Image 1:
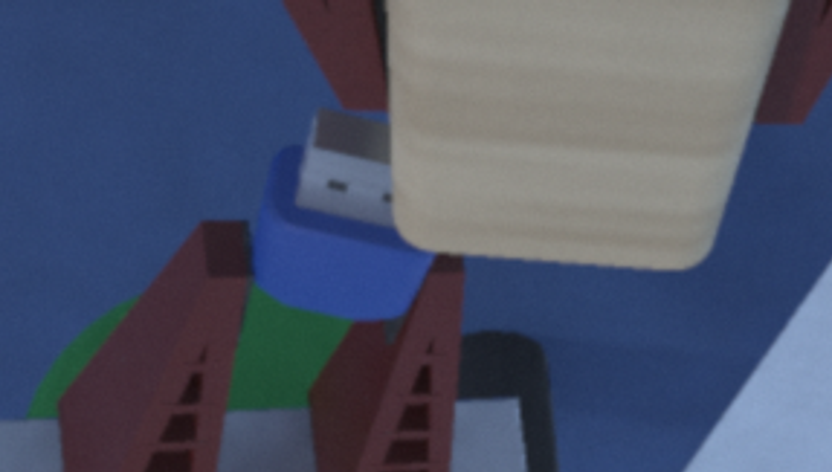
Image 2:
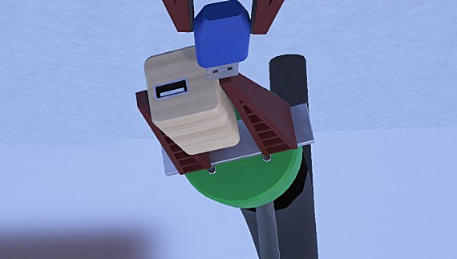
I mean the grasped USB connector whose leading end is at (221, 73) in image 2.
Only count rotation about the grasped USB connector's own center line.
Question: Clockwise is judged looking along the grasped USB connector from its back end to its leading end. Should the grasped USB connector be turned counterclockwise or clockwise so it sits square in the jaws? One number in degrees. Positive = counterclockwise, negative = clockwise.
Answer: -14.5
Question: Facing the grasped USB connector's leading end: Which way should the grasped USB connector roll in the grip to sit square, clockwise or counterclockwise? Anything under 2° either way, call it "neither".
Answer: Counterclockwise
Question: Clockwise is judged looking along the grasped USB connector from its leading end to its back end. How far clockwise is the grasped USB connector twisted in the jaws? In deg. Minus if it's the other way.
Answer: 14.5
